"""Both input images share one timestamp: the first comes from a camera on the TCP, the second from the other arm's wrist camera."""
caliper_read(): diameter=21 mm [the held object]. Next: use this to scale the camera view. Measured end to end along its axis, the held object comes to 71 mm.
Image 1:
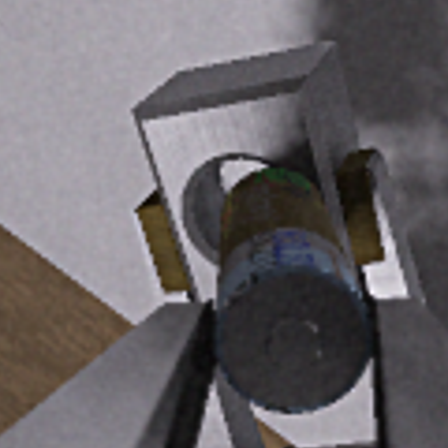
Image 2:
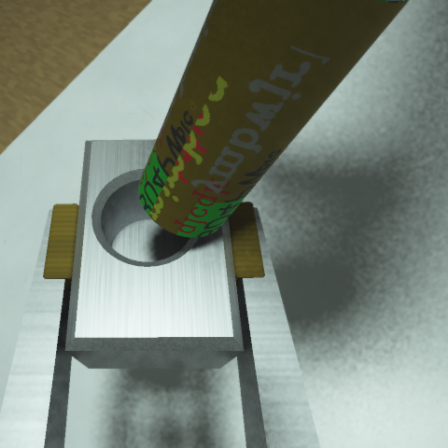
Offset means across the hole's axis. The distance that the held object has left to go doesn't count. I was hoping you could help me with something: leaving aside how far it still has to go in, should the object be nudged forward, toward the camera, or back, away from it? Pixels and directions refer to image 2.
forward
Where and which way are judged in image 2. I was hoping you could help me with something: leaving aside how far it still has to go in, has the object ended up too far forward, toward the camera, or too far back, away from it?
back
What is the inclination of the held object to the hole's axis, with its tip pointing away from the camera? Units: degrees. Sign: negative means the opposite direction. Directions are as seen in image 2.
-6
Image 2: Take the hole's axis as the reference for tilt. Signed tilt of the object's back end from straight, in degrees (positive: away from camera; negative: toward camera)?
+6°
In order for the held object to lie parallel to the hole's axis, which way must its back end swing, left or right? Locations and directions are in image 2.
left
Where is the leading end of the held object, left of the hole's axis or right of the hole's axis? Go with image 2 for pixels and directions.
right
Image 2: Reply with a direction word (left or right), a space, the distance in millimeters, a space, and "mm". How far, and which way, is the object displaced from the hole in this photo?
right 8.1 mm
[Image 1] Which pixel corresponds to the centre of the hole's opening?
(244, 217)
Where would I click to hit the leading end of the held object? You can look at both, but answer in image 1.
(274, 220)
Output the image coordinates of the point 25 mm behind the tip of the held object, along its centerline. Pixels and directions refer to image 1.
(279, 253)
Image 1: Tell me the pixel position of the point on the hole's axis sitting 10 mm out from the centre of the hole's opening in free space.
(232, 235)
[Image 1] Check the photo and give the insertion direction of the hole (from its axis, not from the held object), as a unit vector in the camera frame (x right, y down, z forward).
[0.13, -0.50, 0.85]
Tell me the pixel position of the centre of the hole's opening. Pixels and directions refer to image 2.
(147, 214)
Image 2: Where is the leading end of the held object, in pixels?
(183, 197)
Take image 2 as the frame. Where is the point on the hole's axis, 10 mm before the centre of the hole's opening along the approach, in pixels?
(146, 191)
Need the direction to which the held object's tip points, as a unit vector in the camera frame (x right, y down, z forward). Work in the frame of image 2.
[-0.26, 0.52, 0.81]
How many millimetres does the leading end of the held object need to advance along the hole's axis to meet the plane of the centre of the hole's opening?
6.5 mm
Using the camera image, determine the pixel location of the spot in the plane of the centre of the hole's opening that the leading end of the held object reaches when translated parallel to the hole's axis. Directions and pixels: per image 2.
(181, 212)
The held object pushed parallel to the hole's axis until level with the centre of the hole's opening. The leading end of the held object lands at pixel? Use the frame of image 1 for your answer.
(281, 208)
